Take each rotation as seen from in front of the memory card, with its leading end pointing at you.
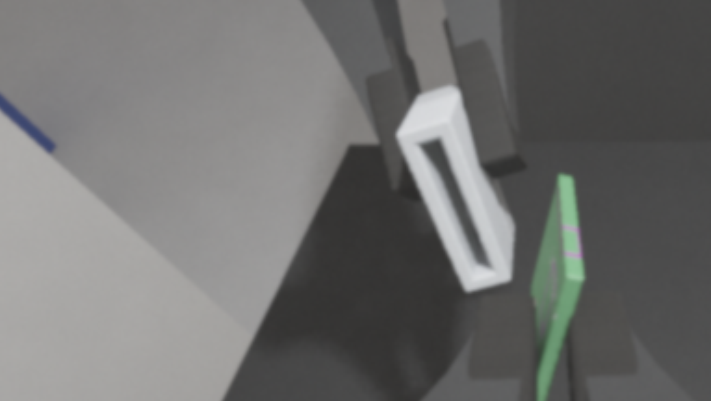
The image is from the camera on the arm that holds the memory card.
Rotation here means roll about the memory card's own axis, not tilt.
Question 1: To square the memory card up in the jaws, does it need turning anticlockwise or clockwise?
Clockwise
